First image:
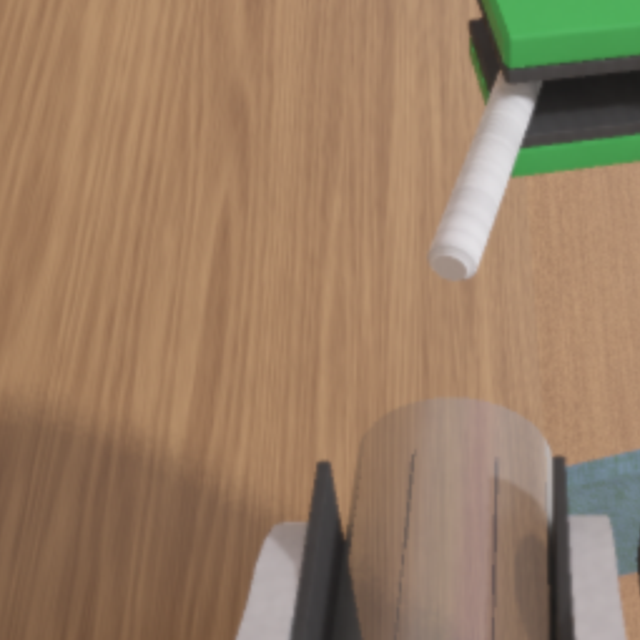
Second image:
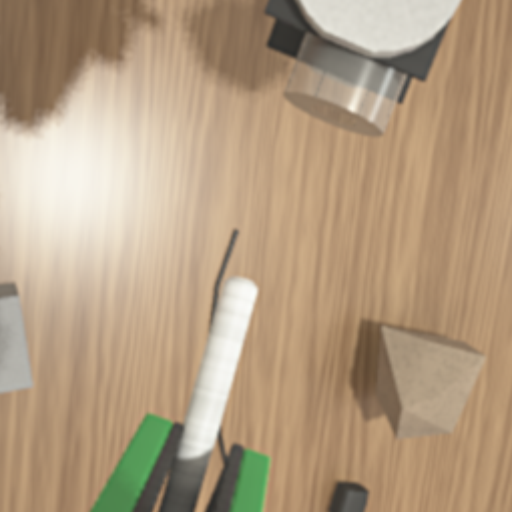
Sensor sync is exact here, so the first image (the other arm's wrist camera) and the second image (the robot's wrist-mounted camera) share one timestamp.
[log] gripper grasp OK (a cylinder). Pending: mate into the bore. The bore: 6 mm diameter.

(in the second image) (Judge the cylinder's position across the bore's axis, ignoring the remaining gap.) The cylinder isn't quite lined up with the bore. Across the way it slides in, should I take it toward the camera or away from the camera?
toward
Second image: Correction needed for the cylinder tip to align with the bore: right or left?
Right
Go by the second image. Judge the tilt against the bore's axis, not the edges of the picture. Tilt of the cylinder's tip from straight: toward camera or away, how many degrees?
Away, 13°
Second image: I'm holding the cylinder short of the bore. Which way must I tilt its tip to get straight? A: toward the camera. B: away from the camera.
A
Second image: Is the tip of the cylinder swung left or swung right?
It's swung left.
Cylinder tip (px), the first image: [449, 268]
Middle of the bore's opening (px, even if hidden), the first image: [454, 462]
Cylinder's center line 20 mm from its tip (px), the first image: [504, 120]
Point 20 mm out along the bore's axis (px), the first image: [466, 267]
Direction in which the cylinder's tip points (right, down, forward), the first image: [-0.20, 0.70, -0.69]
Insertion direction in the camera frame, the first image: [0.02, 0.64, -0.77]
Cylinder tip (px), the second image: [242, 280]
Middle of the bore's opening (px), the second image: [333, 115]
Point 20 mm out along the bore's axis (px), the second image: [275, 264]
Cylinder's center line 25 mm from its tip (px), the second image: [187, 472]
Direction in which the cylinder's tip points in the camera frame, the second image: [0.25, -0.96, 0.15]
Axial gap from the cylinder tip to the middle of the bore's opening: 23.5 mm
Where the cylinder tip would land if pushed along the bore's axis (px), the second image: [308, 107]
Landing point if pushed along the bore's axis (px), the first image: [433, 491]
